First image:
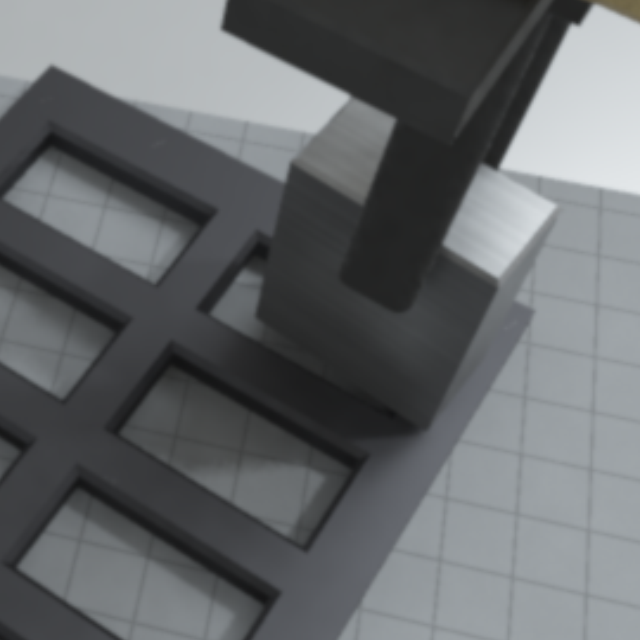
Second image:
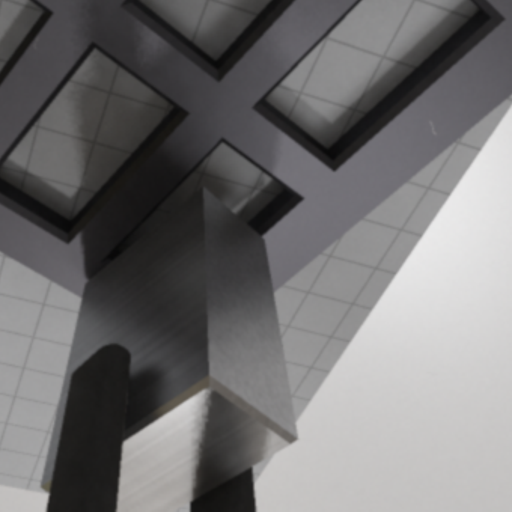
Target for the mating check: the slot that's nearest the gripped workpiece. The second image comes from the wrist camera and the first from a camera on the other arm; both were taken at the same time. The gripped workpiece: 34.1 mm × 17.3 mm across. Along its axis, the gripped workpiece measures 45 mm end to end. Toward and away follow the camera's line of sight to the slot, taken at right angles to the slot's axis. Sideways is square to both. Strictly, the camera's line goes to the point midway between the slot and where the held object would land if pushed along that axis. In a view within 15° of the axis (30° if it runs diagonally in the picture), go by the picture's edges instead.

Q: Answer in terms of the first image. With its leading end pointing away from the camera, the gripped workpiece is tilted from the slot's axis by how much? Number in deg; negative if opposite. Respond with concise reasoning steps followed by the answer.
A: Leading end at (365, 341)
10 mm back along its center line: (377, 310)
If it were straight, that would be at (377, 308)
The difference has a component of 1.7 px nearer to the camera
At about 4.95 px/mm, that's 1.7 / 4.95 = 0.3 mm
Its tail end leans asin(0.3 / 10) = 2° that way, so its leading end points further from the camera
=> 2
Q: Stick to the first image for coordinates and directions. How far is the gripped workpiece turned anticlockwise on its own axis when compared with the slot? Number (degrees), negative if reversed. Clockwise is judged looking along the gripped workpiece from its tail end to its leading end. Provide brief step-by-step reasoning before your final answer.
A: Across its leading end, its midline runs from (286, 289) to (449, 395)
Matched to the slot, that would run from (282, 295) to (453, 389)
So it's rolled about 5° clockwise
=> -5
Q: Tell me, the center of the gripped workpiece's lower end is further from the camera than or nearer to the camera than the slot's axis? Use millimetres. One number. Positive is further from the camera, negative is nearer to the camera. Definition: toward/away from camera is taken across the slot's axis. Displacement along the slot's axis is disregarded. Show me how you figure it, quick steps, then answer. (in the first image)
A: The first image: leading end at (365, 341), slot at (321, 319)
The second image: leading end at (172, 259), slot at (198, 231)
Let g be the gap along the axis, d the offset away from the first image's camera, and s the offset to the right in the first image
s ≈ 8.2 mm
In the first image it looks -1.3 mm out along the axis: 0.57 g + 0.82 d - 0.02 s = -1.3
In the second image it looks -5.7 mm across the axis (right is positive): 0.86 d - 0.51 s = -5.7
Solving: g = 0.5 mm, d = -1.8 mm
=> -1.8
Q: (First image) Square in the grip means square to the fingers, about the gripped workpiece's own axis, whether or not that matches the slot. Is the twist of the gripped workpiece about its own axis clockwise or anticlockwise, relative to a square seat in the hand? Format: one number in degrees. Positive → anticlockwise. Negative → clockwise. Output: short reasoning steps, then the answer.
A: Across its leading end, its midline runs from (286, 289) to (449, 395)
Square in the fingers, that would run from (282, 295) to (453, 389)
So it's rolled about 5° clockwise
=> -5
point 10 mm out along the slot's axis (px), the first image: (331, 287)
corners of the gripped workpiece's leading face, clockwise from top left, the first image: (312, 261), (474, 364), (424, 428), (260, 319)
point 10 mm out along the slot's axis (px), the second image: (201, 265)
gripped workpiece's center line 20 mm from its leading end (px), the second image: (169, 333)
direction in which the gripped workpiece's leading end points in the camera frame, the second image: [0.03, -0.49, 0.87]
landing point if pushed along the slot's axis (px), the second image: (172, 257)
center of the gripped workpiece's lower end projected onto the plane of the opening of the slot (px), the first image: (365, 343)
